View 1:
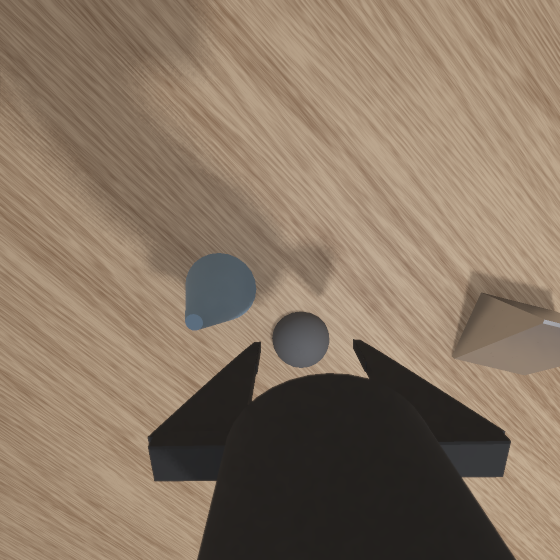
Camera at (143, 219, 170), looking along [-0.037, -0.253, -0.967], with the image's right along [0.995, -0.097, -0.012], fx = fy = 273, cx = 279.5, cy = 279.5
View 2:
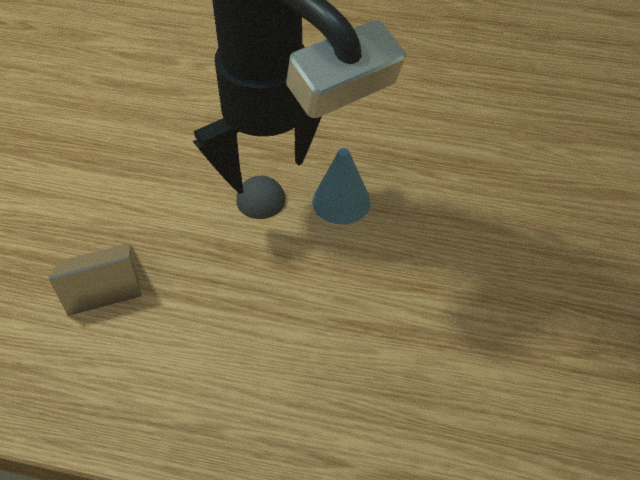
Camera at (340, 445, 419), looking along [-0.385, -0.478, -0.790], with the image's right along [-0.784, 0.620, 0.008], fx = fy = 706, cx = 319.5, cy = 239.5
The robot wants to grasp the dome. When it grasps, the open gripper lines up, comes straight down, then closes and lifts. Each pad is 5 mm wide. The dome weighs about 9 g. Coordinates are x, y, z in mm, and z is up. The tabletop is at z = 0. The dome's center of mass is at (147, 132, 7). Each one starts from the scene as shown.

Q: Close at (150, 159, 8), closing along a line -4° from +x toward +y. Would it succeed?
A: No

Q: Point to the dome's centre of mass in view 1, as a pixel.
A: (301, 343)

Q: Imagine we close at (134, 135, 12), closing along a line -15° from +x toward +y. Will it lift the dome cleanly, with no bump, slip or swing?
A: No
